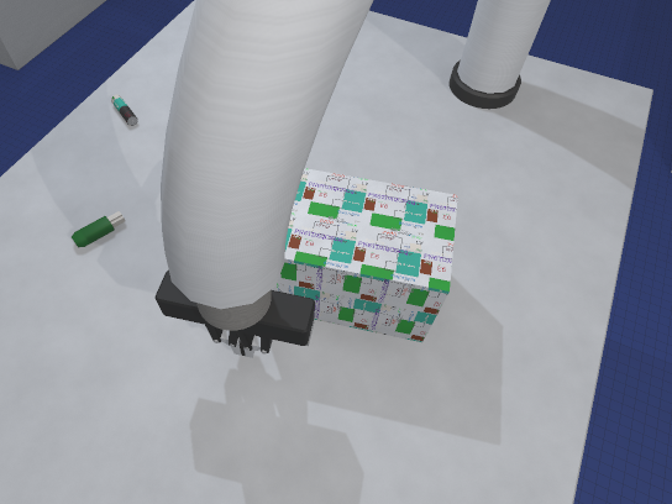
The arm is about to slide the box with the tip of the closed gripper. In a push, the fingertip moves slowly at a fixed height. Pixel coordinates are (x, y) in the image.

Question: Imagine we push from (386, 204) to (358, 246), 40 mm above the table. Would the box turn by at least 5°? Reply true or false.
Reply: false

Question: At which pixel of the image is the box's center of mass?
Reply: (351, 254)
